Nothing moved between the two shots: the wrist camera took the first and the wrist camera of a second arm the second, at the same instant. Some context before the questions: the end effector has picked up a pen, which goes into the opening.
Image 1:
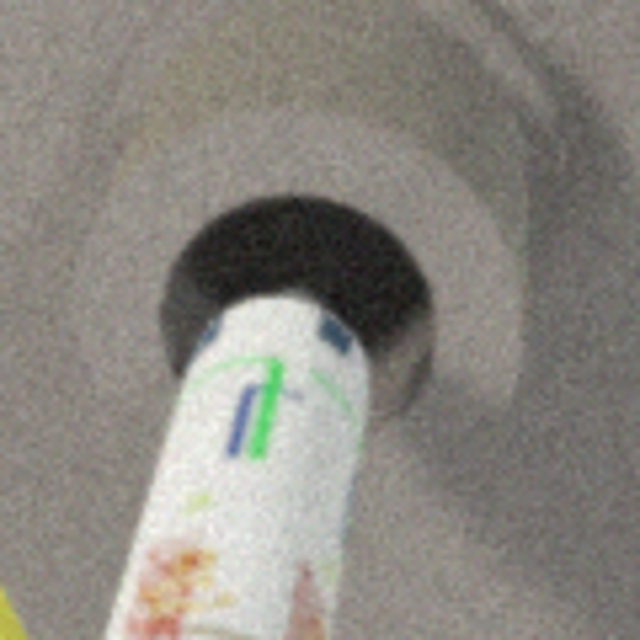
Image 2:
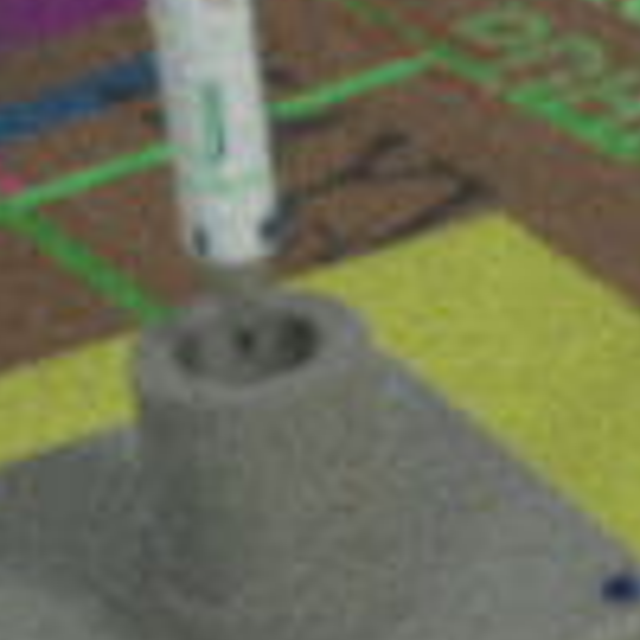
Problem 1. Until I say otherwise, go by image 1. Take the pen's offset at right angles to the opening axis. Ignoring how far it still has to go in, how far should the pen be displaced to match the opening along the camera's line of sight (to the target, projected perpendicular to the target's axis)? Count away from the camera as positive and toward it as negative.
+2.2 mm
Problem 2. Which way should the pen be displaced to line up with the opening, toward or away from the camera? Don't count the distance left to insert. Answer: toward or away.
away
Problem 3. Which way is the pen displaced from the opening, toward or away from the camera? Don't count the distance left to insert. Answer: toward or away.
toward
